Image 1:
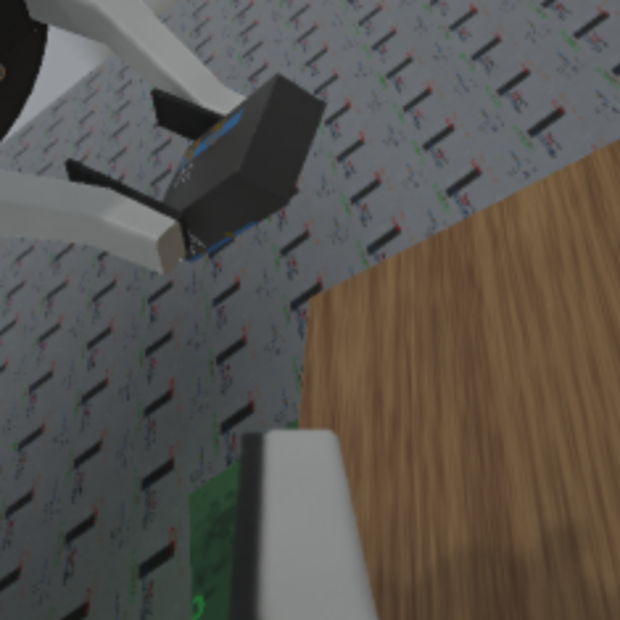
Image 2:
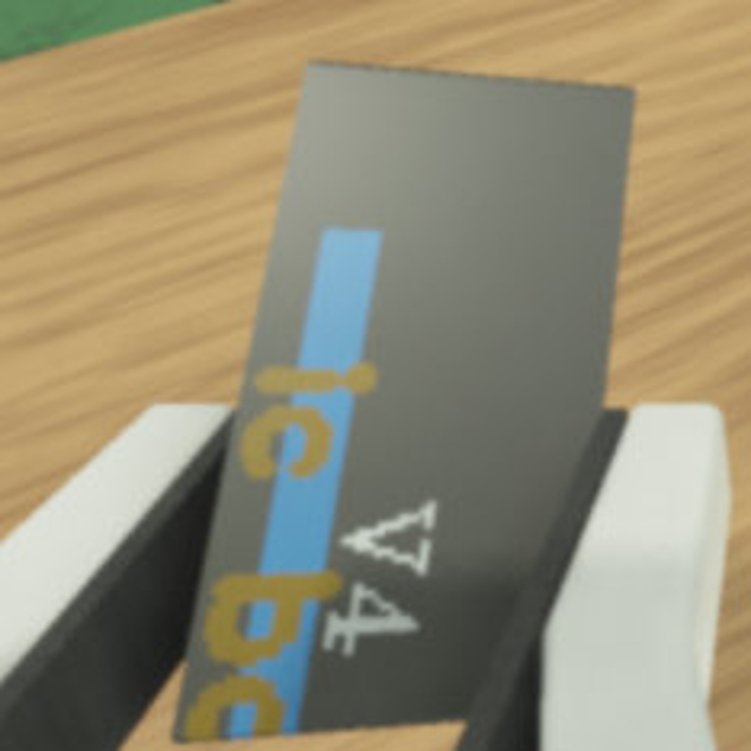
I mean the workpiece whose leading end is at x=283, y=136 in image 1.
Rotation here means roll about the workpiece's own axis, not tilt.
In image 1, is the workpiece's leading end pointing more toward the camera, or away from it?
Toward

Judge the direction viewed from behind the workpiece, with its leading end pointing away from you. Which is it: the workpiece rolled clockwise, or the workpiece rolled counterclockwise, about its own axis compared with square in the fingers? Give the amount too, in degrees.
Clockwise, 19.8°
